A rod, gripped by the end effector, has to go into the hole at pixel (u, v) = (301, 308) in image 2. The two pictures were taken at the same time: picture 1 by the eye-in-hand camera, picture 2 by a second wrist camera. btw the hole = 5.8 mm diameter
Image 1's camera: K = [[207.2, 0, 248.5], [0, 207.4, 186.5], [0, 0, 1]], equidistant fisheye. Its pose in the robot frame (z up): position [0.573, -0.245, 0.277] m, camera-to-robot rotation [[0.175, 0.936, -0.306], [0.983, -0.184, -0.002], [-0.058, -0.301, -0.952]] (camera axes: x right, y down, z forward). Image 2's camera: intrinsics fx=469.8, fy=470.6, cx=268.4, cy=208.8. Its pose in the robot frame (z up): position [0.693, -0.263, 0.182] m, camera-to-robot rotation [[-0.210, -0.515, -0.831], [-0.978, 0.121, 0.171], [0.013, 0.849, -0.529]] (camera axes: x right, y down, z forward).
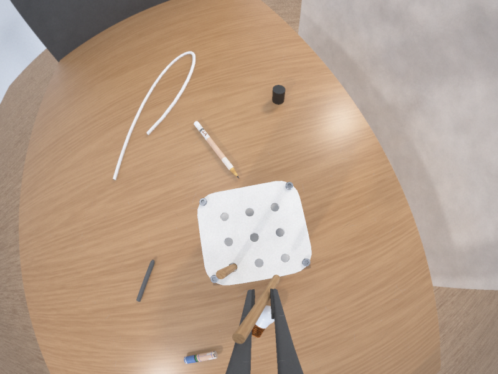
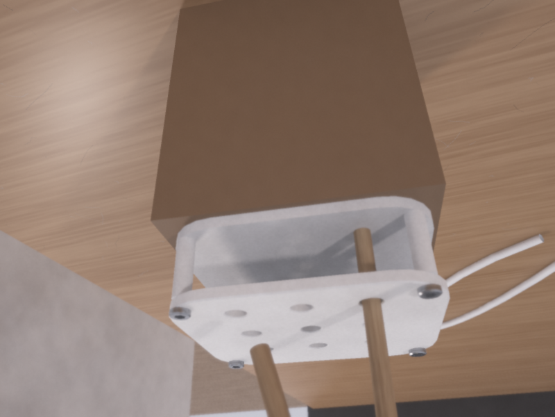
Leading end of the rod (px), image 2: [259, 349]
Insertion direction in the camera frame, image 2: [-0.01, -0.85, 0.53]
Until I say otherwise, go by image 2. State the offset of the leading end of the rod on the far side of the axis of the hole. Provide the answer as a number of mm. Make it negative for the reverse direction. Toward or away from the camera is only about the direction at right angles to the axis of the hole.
-8.4
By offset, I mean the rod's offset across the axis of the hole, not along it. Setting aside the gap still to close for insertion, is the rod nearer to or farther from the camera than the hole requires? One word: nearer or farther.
nearer
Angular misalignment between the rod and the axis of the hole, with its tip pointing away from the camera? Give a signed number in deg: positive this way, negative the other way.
13
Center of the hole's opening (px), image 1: [259, 263]
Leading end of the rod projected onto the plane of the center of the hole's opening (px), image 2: [259, 297]
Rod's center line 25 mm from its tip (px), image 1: [265, 295]
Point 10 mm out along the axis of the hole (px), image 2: [304, 348]
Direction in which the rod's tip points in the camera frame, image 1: [0.32, 0.07, 0.95]
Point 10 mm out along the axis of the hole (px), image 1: [258, 264]
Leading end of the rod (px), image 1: [276, 278]
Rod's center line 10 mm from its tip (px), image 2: [271, 391]
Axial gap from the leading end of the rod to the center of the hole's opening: 12.2 mm
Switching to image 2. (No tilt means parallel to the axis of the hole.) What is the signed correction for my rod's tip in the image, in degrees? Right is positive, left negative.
15°
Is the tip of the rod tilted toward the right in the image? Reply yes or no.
no
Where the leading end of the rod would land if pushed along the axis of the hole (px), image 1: [275, 275]
